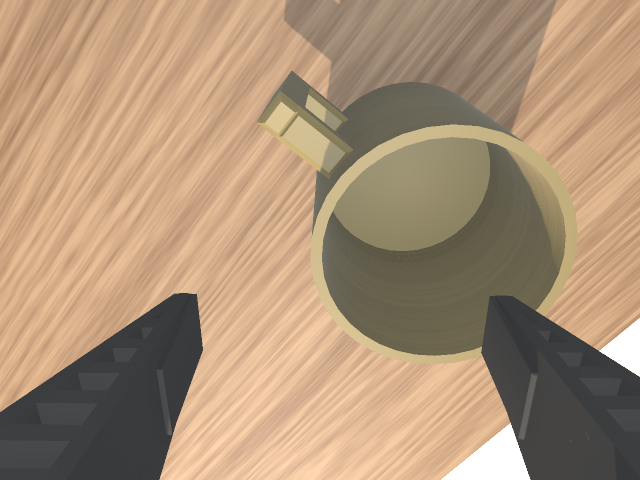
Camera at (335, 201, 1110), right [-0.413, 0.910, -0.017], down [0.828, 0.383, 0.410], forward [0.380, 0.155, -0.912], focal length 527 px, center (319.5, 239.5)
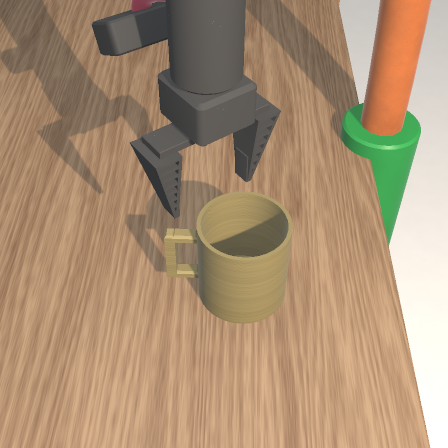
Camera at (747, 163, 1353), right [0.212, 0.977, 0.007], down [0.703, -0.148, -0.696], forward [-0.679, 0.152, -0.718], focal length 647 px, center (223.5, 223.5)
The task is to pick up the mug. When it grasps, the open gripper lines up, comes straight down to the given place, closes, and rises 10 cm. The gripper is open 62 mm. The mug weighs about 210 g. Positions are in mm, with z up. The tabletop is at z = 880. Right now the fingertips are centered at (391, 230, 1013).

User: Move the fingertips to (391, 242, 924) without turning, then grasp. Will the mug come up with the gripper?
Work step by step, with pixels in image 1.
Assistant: Open fingertips: (283, 201) and (449, 202)
Their height above the table: 44 mm
Way in: clear.
The fingers overlap it by 41 mm from their tips.
Width at the pads: 5 mm
Once gripped, the pads press on it about 10° from head-on.
Weight: about 210 g
Center of mass: (406, 192), 33 mm horizontally from the middle of where it's gripped
The pads can hold that.
Answer: Yes.

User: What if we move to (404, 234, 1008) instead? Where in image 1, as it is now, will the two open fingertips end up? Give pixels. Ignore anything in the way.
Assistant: (204, 360) and (466, 362)

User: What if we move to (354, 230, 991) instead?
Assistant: (275, 143) and (547, 144)

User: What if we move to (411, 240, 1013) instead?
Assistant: (213, 402) and (476, 405)

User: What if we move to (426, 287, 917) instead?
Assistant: (350, 310) and (496, 311)

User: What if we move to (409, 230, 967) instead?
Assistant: (215, 283) and (415, 285)

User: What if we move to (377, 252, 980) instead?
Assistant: (321, 245) and (550, 246)

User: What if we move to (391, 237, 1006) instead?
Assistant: (236, 318) and (504, 320)
